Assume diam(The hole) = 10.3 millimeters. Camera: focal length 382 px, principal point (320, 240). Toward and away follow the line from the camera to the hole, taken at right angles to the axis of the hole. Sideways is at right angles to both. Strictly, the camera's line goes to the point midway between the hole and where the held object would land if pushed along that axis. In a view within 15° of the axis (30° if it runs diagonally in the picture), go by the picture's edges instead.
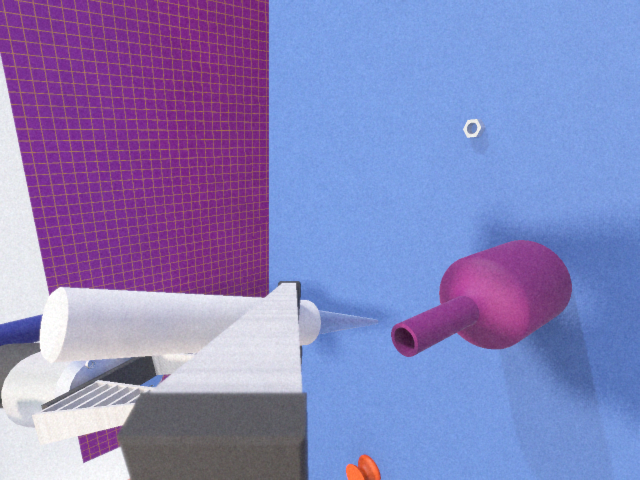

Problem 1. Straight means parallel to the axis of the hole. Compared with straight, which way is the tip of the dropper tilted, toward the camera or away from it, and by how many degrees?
Away from the camera, 18°
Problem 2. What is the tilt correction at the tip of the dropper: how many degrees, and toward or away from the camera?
18° toward the camera
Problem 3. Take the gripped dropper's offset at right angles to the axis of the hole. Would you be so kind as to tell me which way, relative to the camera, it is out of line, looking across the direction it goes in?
Away from the camera
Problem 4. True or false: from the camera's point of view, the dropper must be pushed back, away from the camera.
False
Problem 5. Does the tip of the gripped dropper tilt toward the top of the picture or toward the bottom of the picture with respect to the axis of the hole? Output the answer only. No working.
down
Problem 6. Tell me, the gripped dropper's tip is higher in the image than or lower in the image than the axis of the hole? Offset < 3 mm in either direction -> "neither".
higher
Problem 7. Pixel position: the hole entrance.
(404, 340)
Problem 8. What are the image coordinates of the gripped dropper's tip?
(376, 321)
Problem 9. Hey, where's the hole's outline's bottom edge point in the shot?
(410, 352)
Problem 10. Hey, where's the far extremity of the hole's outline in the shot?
(396, 343)
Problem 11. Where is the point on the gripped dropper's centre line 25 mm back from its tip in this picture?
(339, 321)
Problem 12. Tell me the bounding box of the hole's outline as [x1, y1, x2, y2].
[394, 327, 414, 352]
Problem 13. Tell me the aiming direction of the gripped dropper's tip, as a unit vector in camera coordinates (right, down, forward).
[0.67, 0.15, 0.73]
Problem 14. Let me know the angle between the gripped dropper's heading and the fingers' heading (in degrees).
53
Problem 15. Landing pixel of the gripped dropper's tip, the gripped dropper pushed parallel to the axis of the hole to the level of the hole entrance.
(377, 321)
